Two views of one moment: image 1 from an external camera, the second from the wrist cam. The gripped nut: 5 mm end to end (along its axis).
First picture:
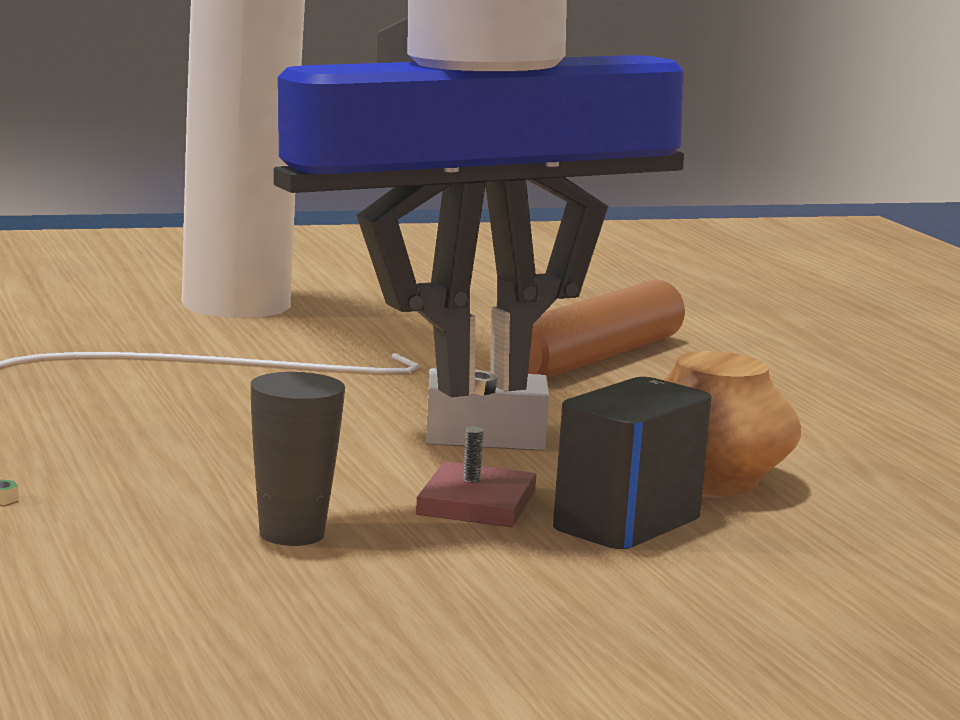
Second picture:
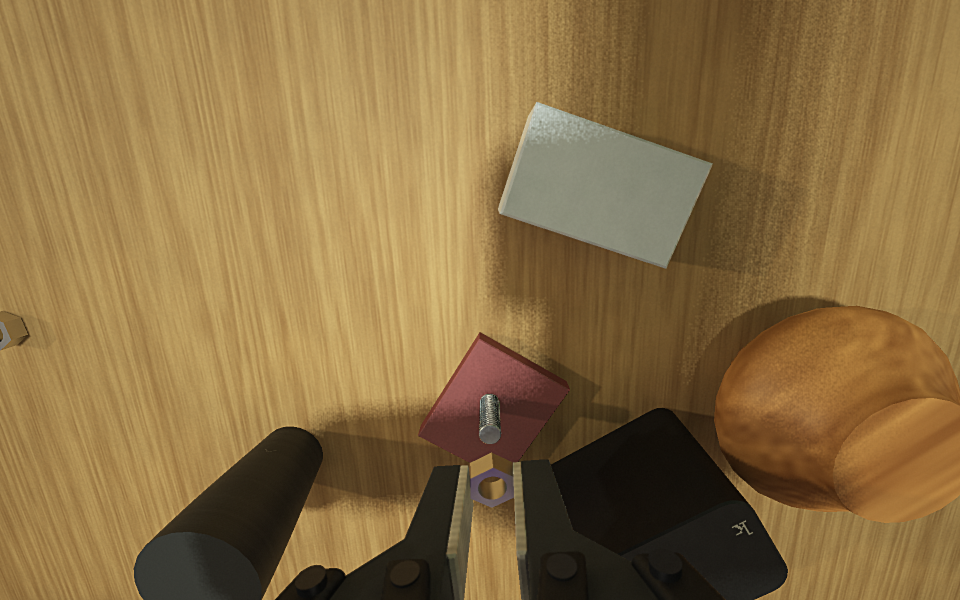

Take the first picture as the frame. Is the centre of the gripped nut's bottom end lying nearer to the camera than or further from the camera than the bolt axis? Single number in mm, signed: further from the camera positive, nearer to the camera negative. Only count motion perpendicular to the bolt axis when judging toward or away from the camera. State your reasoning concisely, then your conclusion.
The first picture: leading end at (478, 390), bolt at (474, 429)
The second picture: leading end at (490, 471), bolt at (490, 434)
Let g be the gap along the axis, d the offset away from the first picture's camera, and s the offset to the right in the first picture
s ≈ 0.4 mm
In the first picture it looks 12.6 mm out along the axis: 0.95 g + 0.3 d = 12.6
In the second picture it looks 8.0 mm out along the axis: 0.54 g - 0.79 d + 0.29 s = 8.0
Solving: g = 13.5 mm, d = -0.8 mm
So: -0.8
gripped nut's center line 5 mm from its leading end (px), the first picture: (480, 375)
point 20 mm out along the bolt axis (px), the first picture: (478, 369)
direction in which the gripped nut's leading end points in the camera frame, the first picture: [-0.14, 0.94, 0.32]
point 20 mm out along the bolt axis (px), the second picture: (490, 488)
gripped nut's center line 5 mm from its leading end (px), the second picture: (492, 487)
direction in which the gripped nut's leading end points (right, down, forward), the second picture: [-0.05, -0.34, 0.94]
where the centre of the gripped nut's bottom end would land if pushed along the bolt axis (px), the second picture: (490, 437)
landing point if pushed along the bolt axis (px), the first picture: (475, 430)
